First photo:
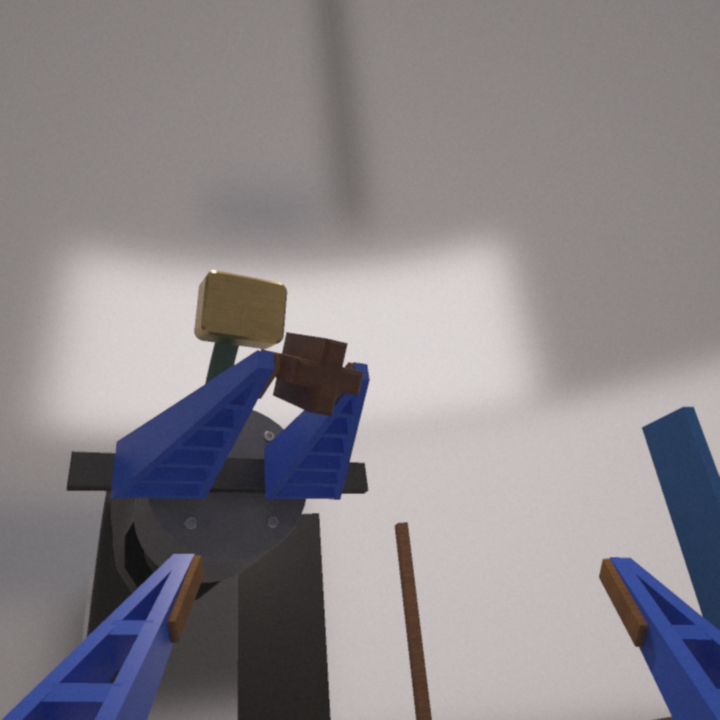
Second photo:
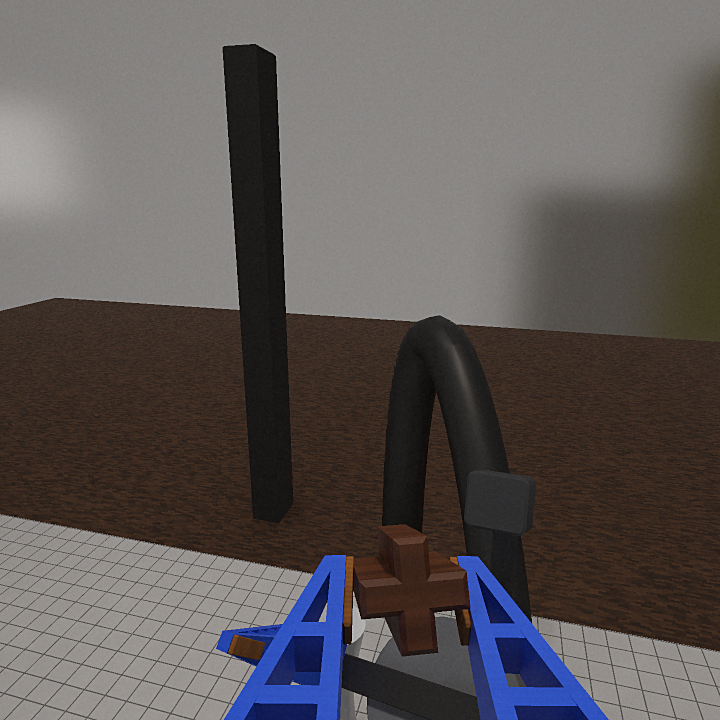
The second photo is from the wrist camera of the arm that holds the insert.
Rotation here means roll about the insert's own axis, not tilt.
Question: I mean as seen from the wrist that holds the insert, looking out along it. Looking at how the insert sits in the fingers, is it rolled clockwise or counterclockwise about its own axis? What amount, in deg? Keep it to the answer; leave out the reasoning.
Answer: counterclockwise, 5°
